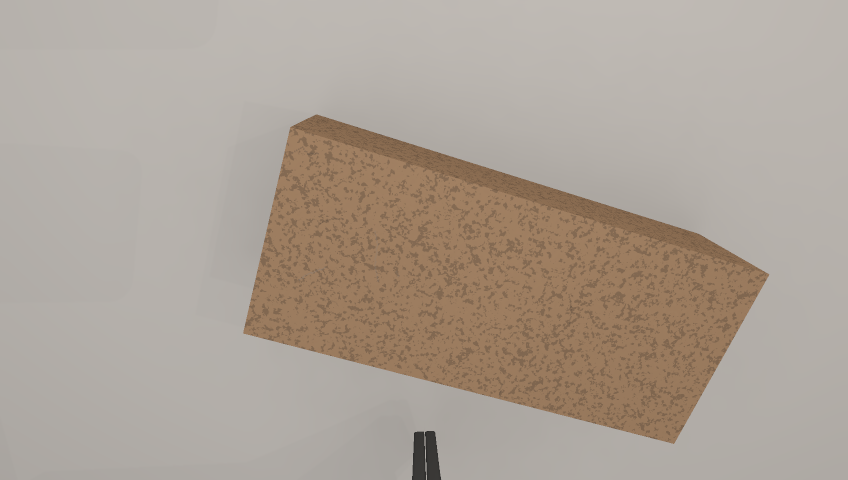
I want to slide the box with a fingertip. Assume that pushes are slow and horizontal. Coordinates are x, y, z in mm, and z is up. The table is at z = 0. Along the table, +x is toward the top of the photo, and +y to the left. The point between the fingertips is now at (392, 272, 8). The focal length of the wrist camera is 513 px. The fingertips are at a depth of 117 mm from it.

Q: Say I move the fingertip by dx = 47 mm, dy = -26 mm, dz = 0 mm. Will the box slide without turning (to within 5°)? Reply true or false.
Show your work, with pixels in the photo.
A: The push goes from (425, 445) to (554, 252).
In the photo, it goes mostly up.
The center of mass is at (494, 278). Projected to the push's height, it's at (491, 270).
The push's line passes right of the center of mass.
Pushing up, right of the center of mass, turns it counterclockwise.
Answer: false

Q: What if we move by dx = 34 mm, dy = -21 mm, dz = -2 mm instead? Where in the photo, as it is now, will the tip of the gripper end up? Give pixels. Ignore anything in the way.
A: (525, 306)
